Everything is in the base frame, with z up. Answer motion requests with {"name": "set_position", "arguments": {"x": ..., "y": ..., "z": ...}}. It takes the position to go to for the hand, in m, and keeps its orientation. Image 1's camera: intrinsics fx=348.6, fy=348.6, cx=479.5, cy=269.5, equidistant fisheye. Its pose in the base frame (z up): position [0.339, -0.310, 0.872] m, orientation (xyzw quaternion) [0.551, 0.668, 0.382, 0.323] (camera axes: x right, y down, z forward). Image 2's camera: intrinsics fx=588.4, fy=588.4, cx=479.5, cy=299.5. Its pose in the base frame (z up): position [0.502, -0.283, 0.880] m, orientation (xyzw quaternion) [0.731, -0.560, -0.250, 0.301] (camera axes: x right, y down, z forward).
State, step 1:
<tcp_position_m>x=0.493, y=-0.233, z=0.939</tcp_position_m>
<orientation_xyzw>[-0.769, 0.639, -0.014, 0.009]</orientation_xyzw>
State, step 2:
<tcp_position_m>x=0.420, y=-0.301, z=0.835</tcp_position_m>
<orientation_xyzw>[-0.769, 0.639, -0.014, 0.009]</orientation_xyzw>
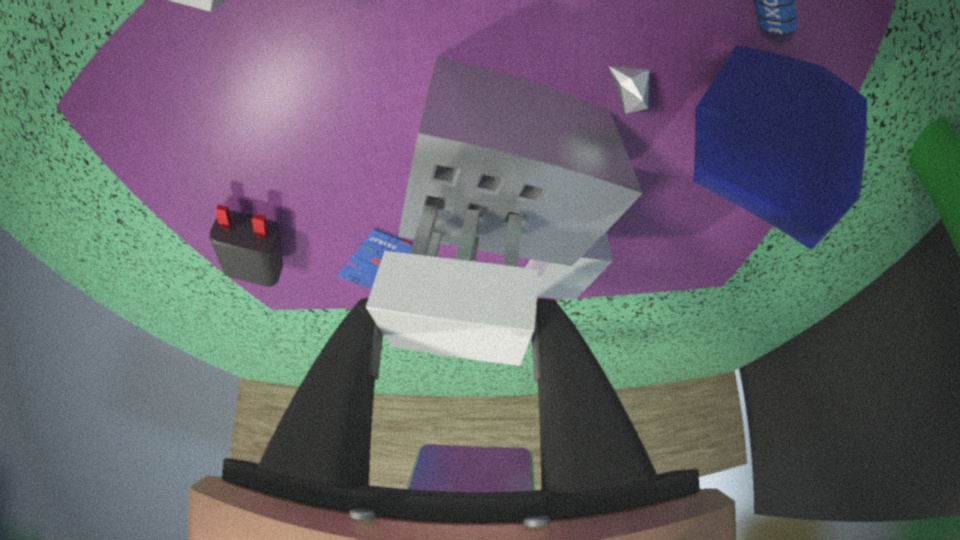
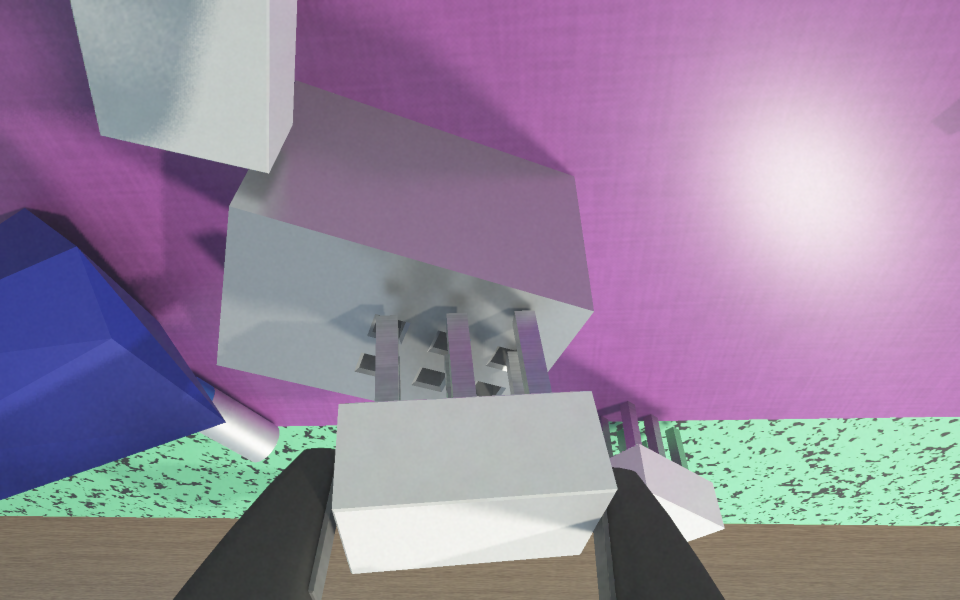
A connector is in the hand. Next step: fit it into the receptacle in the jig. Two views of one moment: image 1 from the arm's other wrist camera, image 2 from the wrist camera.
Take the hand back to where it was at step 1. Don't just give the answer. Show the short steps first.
Now at x=0.420, y=-0.301, z=0.835
Move by x=0.073, y=0.068, z=0.104
x: 0.420 + 0.073 = 0.493
y: -0.301 + 0.068 = -0.233
z: 0.835 + 0.104 = 0.939
=> {"name": "set_position", "arguments": {"x": 0.493, "y": -0.233, "z": 0.939}}
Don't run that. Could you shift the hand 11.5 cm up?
{"name": "set_position", "arguments": {"x": 0.420, "y": -0.301, "z": 0.950}}
